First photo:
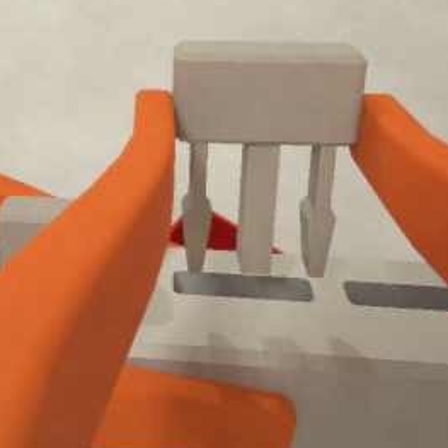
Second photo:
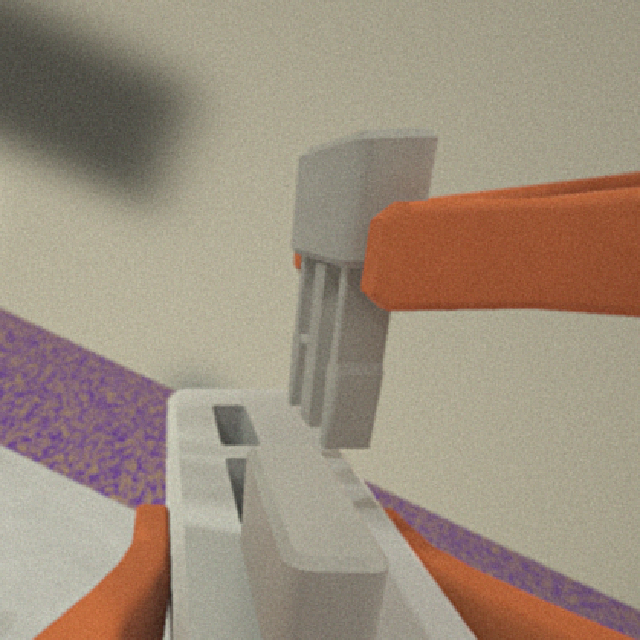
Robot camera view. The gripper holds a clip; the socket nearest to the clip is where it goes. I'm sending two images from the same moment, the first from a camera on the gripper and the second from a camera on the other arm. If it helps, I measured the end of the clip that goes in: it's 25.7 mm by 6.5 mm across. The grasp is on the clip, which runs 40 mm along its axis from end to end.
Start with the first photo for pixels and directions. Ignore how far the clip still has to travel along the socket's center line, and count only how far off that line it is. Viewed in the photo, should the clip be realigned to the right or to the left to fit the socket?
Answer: Left
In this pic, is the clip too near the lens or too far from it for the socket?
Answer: Too near
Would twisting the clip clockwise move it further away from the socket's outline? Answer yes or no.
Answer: No
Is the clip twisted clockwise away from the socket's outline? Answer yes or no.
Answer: No
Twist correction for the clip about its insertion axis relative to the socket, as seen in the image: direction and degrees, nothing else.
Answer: clockwise 2°
